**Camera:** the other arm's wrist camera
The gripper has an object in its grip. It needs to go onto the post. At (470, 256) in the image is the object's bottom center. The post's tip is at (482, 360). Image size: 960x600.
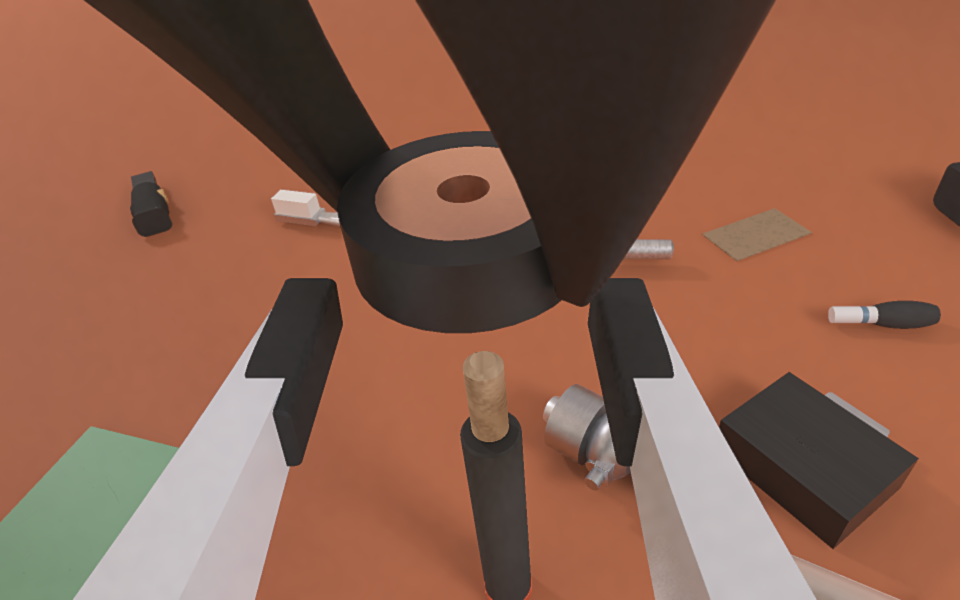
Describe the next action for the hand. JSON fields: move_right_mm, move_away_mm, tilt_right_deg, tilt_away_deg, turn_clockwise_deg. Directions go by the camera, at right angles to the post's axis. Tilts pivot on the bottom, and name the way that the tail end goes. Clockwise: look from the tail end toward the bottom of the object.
{"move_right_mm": 0.0, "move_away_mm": 0.0, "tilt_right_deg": 0, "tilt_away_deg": 0, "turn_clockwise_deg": 0}
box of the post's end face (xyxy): [469, 351, 495, 370]
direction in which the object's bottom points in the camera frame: [0.07, 0.75, 0.65]
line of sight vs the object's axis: 53°
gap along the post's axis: 24.5 mm
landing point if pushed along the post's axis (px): (482, 360)
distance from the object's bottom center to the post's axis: 0.0 mm
